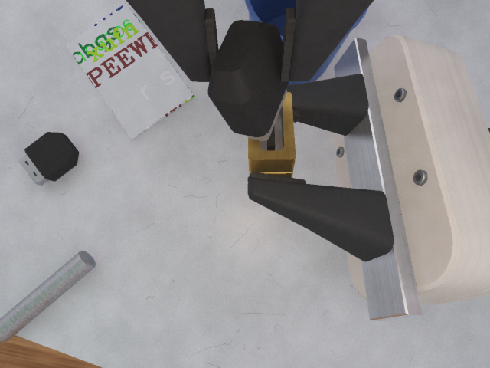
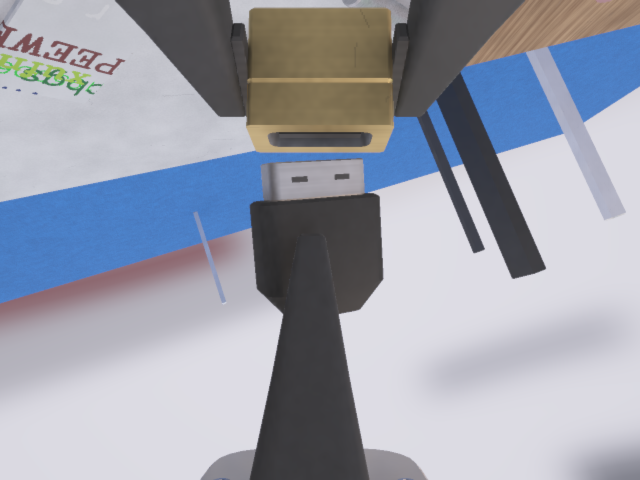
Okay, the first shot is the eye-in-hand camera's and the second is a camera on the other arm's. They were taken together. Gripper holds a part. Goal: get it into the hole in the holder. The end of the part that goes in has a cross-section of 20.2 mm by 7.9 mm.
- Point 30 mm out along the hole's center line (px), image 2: (320, 291)
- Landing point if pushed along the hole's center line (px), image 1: (267, 120)
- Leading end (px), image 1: (267, 113)
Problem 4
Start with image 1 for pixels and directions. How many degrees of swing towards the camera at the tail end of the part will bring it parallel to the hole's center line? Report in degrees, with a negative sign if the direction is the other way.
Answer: -5
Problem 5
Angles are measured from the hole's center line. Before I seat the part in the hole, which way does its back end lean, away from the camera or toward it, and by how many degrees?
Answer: Toward the camera, by 5 degrees.
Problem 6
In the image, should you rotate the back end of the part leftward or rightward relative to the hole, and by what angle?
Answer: Rightward, 15°
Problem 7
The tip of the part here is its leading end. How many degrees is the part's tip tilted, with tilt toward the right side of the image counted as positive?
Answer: 15°
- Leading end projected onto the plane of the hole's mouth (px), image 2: (312, 142)
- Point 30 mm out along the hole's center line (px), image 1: (273, 54)
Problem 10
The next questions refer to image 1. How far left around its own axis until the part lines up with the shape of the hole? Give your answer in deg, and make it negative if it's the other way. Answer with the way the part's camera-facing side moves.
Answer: -22
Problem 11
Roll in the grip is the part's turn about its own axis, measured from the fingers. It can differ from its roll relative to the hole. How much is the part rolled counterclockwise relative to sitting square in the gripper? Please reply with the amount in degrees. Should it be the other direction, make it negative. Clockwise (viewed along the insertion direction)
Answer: -22
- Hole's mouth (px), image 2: (320, 139)
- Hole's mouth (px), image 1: (270, 124)
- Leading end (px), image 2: (312, 161)
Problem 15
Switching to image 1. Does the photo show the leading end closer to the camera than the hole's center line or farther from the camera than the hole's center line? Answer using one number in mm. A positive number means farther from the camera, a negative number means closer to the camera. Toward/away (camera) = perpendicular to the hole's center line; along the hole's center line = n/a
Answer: +1.4
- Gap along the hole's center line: 4.0 mm
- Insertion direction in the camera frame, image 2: [0.00, -0.99, 0.14]
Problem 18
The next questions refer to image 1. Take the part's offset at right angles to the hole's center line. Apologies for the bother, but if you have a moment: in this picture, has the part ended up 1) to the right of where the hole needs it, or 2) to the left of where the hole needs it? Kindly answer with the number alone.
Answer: 2
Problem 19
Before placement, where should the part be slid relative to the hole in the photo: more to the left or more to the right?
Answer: It should be slid more to the right.
